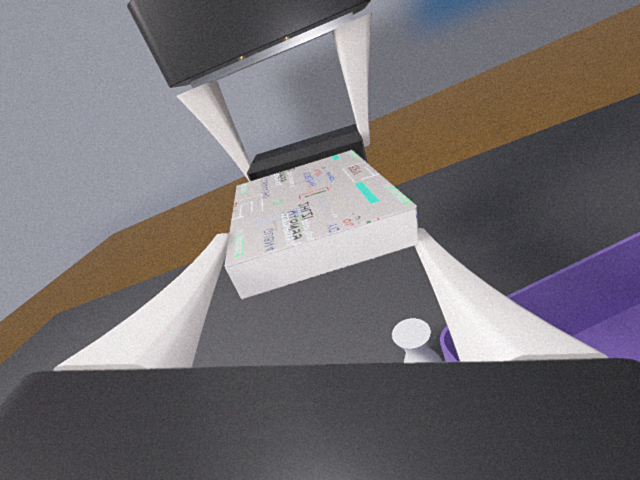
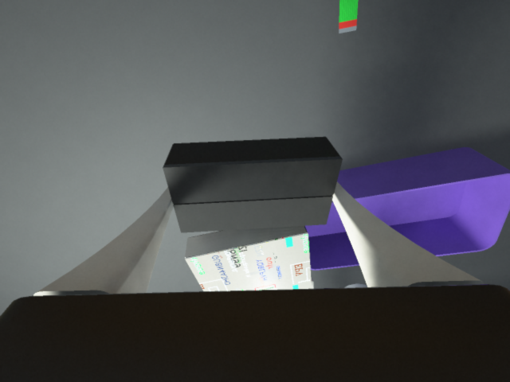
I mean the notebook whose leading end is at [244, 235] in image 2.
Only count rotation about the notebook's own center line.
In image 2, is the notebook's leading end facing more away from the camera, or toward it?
toward
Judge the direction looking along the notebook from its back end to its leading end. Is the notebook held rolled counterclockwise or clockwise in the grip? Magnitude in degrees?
counterclockwise, 12.9°
